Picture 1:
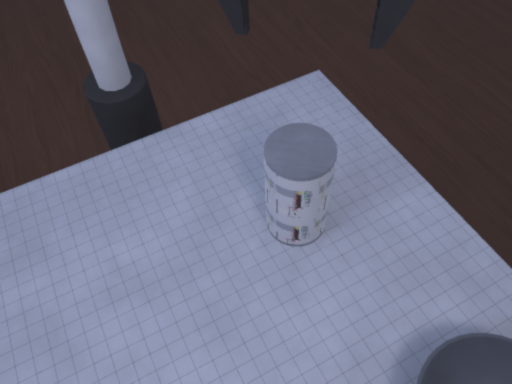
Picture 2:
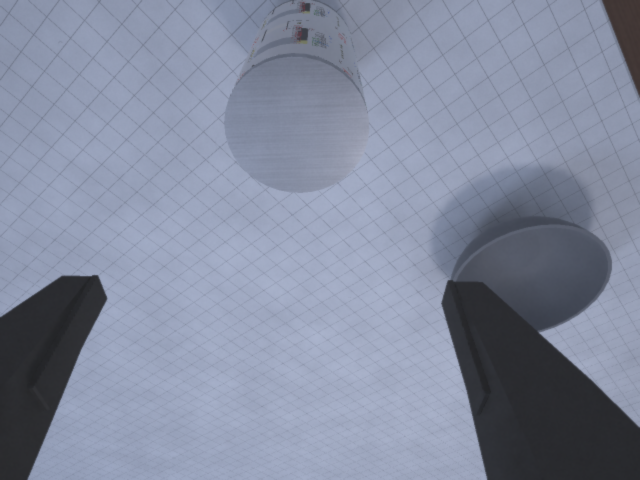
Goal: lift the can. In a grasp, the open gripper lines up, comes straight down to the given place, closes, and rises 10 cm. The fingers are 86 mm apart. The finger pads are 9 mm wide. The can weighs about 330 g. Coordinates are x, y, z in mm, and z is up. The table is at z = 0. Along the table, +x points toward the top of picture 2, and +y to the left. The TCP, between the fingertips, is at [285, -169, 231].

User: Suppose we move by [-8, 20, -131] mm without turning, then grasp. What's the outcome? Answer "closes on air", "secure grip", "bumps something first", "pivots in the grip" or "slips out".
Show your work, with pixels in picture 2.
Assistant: Open fingertips: [169, 110] and [343, 114]
Their height above the table: 100 mm
Way in: a finger hits the can at [347, 140].
Answer: bumps something first
